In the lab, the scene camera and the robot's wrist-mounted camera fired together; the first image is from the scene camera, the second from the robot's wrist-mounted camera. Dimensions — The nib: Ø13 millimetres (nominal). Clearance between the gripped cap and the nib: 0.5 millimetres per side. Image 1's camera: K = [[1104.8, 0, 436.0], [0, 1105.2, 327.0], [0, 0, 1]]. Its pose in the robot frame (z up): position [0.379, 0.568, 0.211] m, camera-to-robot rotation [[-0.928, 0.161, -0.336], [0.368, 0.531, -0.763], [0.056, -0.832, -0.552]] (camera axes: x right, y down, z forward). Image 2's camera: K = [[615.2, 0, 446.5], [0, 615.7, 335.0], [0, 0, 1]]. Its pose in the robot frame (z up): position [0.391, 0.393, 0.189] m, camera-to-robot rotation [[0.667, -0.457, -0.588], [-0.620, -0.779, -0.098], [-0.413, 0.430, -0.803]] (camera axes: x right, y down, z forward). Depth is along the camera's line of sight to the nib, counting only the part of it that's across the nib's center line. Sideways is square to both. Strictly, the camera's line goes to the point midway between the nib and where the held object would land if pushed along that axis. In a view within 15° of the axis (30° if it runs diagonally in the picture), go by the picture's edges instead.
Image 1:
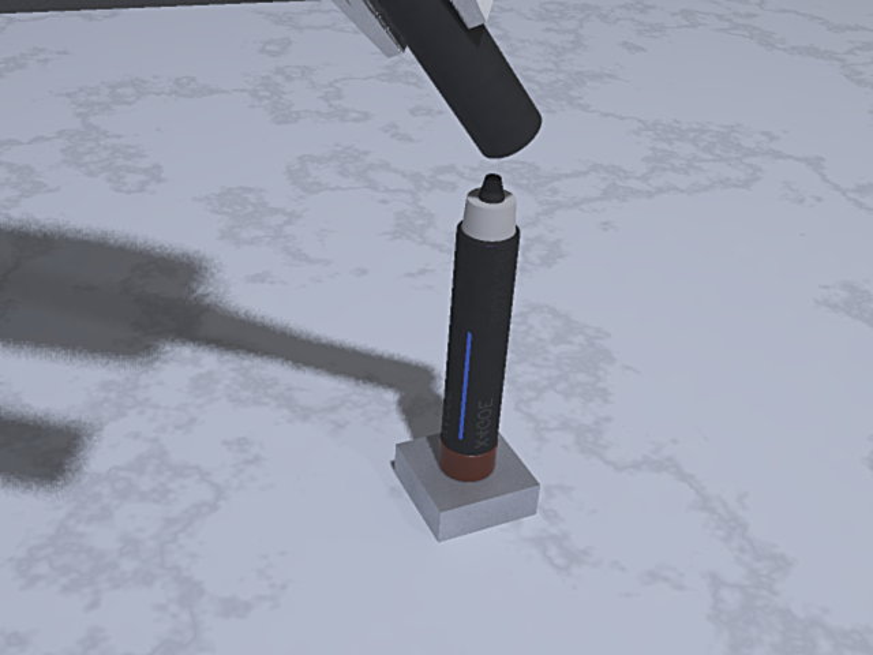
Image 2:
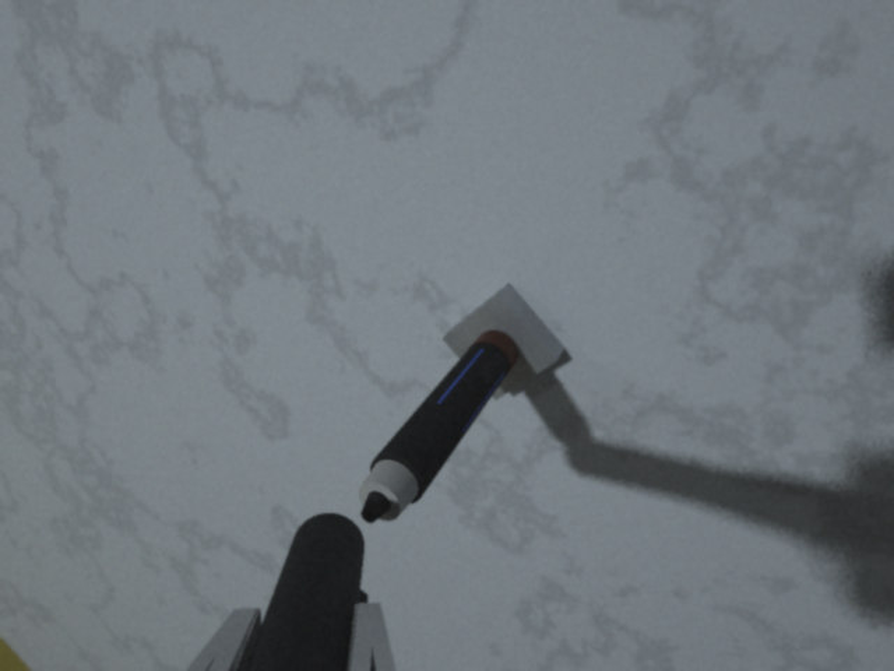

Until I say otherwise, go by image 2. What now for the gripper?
Swing the gripped cap's rear end 12° to the left and 34° further from the camera, pivoting on its leading end. Move the gripped cap 2.7 mm to the right and 1.8 mm nearer to the camera. Then slide it straight on.
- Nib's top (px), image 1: (493, 177)
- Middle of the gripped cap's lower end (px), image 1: (511, 134)
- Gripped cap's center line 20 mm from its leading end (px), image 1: (467, 68)
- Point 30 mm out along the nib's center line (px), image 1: (504, 52)
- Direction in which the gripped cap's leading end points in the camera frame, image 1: [0.51, 0.61, 0.61]
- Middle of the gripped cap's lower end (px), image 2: (328, 546)
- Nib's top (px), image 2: (367, 516)
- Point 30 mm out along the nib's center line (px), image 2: (288, 618)
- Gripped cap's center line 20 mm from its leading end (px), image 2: (317, 594)
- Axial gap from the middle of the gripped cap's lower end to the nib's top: 11.3 mm
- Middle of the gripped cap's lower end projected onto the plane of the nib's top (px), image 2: (355, 512)
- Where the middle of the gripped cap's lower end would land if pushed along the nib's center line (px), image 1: (506, 179)
